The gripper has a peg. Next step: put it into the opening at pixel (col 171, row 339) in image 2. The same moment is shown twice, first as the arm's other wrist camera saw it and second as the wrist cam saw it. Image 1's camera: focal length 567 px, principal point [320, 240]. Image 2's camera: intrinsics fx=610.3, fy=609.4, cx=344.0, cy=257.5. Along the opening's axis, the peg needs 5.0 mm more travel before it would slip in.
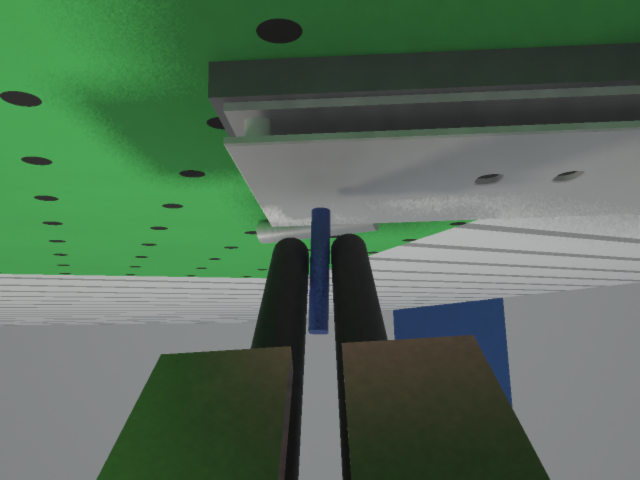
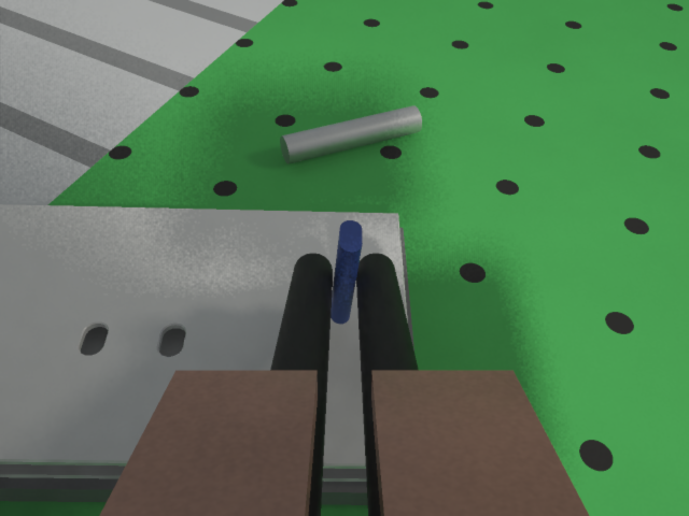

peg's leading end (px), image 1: [321, 213]
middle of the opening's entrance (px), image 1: [488, 180]
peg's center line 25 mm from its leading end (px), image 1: [318, 315]
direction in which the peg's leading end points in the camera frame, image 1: [0.02, -0.96, 0.29]
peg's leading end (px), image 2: [340, 309]
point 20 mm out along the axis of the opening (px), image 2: [154, 285]
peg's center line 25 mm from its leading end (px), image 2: [349, 247]
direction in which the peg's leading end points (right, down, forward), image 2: [-0.08, 0.57, 0.82]
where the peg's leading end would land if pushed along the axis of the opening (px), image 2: [339, 322]
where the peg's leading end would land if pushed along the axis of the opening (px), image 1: [320, 193]
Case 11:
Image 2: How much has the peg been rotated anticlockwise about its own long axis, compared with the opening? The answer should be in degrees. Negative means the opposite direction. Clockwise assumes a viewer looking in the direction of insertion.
0
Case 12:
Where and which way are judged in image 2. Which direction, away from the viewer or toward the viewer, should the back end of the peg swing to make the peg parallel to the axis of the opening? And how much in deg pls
away, 7°
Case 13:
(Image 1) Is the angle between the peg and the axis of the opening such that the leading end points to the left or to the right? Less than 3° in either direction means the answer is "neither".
neither
